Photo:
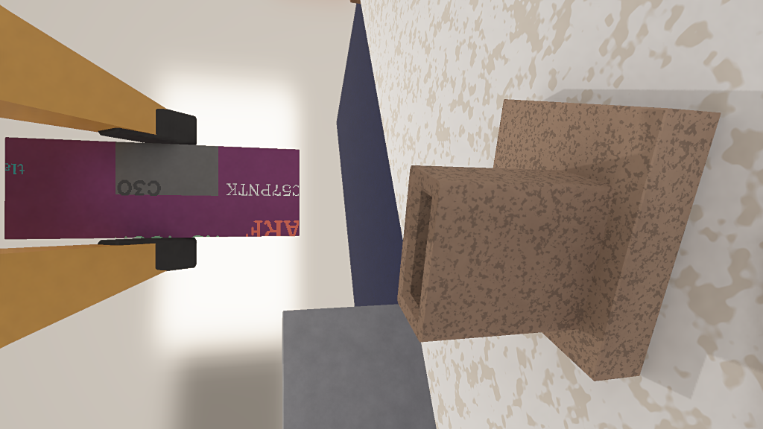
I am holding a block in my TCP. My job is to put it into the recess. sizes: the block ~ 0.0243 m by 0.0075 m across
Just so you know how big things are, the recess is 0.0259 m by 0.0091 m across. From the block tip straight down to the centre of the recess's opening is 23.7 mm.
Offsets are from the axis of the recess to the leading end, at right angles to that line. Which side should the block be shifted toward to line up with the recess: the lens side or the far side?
the lens side
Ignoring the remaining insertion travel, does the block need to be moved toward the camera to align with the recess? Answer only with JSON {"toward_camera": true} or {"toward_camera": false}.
{"toward_camera": true}
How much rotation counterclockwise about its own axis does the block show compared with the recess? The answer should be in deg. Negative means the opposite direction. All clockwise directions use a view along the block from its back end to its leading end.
18
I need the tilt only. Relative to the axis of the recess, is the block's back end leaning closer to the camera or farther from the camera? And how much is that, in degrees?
0°
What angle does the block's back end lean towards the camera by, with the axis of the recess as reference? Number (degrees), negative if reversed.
0
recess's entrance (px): (415, 250)
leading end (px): (298, 193)
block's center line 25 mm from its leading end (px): (205, 192)
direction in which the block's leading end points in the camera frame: [0.97, 0.00, 0.25]
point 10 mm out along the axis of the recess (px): (371, 251)
